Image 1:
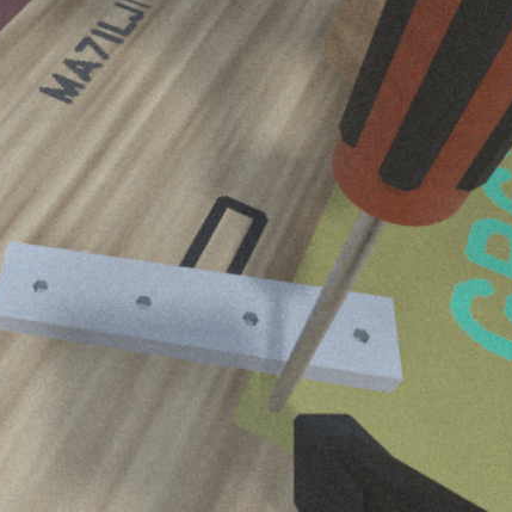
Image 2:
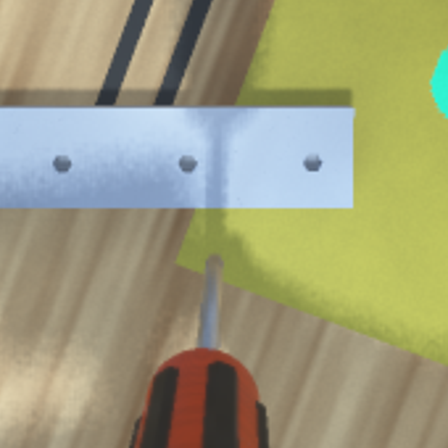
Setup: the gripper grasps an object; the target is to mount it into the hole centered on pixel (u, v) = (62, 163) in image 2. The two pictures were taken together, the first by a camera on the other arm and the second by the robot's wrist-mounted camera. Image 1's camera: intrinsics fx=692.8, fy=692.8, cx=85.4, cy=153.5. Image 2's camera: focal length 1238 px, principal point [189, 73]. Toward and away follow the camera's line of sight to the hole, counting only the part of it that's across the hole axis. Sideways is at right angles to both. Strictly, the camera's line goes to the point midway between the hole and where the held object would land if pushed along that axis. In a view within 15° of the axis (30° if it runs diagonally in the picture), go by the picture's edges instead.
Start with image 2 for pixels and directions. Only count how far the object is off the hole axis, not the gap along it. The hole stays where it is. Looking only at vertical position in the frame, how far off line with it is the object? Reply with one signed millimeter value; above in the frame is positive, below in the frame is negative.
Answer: -19.5 mm
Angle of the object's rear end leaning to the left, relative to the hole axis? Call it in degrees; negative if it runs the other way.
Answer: 3
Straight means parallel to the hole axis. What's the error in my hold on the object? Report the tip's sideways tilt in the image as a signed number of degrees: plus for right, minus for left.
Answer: 3°
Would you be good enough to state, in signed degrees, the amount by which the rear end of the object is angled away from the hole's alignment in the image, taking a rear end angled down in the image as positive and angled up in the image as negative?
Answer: +2°
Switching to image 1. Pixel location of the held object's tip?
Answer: [274, 405]
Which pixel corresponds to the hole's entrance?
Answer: [143, 302]
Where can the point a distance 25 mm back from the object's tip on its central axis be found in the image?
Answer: [297, 362]
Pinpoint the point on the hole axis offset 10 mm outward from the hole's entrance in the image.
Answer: [147, 281]
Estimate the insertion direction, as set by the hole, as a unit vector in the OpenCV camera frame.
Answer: [0.00, 0.63, 0.77]
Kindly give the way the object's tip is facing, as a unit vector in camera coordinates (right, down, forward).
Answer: [0.05, 0.61, 0.79]
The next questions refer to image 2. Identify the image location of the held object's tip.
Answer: [214, 261]
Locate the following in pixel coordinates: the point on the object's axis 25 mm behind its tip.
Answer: [212, 292]
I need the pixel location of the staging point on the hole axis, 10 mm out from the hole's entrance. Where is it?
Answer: [57, 168]
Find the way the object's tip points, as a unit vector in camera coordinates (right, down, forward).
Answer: [0.04, -0.07, 1.00]
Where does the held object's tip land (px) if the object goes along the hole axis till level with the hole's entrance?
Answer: [214, 261]
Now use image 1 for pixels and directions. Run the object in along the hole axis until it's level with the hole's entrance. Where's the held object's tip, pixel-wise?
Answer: [274, 406]
